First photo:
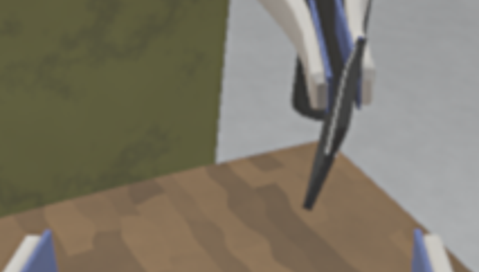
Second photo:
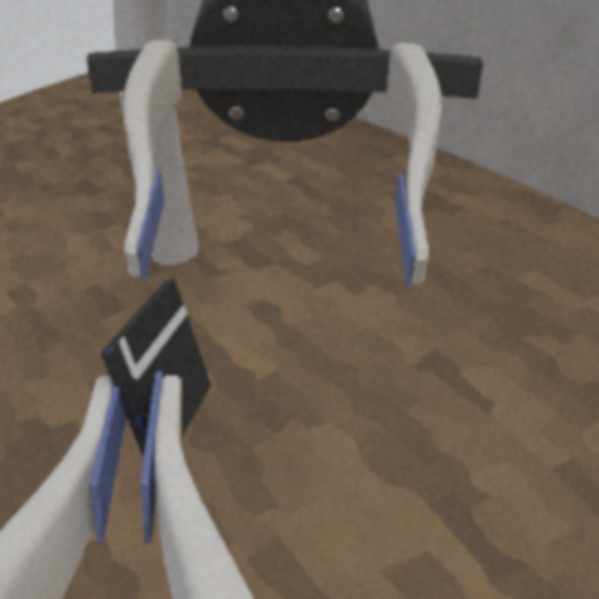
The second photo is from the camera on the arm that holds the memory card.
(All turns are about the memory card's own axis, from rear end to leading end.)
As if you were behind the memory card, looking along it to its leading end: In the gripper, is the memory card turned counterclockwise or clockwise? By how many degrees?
Counterclockwise, 18°

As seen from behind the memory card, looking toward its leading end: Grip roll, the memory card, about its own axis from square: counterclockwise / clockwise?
Counterclockwise
